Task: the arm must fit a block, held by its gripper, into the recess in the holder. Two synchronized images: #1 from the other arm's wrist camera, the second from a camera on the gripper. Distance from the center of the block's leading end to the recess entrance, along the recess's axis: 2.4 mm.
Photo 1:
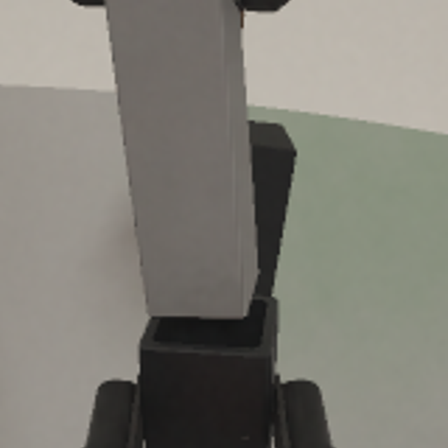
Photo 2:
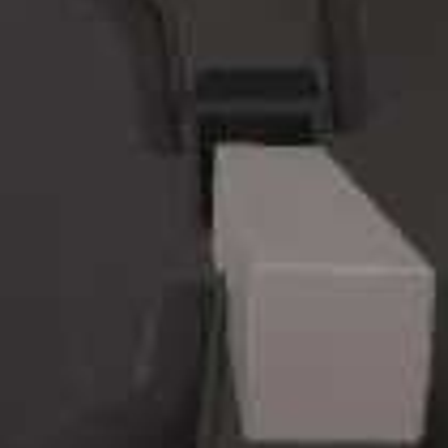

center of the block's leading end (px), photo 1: (205,295)
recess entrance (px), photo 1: (212,319)
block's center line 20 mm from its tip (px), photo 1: (193,177)
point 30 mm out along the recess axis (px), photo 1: (212,132)
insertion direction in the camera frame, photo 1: [0.00, 0.83, 0.55]
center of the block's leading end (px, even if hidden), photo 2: (268,199)
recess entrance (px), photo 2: (256,170)
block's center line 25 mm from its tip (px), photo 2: (283,234)
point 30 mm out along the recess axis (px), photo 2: (254,223)
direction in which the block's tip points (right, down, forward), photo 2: [-0.11, -0.24, 0.96]
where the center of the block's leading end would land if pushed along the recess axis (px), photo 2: (267,195)
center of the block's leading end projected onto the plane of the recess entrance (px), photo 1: (205,308)
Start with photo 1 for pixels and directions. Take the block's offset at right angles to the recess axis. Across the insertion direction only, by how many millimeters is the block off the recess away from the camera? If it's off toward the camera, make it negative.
+3.9 mm
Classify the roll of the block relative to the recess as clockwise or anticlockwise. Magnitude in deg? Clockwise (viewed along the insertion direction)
3° clockwise
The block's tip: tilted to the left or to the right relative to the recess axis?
right
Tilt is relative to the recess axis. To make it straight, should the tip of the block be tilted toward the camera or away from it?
The tip should be tilted 3° toward the camera.
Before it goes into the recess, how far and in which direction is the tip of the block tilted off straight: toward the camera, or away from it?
3° away from the camera
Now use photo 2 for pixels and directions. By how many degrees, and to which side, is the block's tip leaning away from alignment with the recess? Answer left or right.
4 degrees, left
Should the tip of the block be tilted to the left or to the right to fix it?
The tip should be tilted to the right.
